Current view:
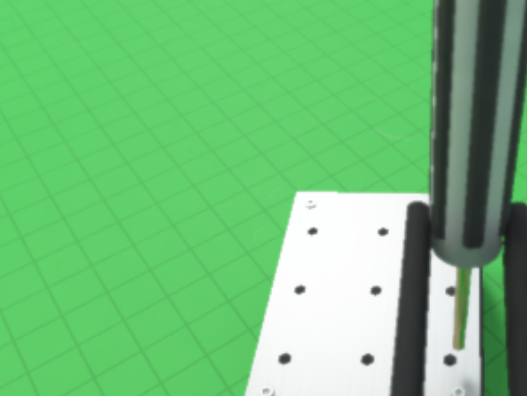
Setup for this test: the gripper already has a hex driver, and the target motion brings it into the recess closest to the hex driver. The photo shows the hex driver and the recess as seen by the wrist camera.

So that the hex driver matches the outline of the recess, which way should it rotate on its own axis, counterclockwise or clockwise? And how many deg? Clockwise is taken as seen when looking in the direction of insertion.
Unclear from this view: probably between 5.0 degrees clockwise and 30.0 degrees counterclockwise. I'd look again from closer, or from another side.

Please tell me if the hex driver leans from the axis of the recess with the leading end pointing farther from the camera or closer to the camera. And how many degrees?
closer, 3.9 degrees
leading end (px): [458, 346]
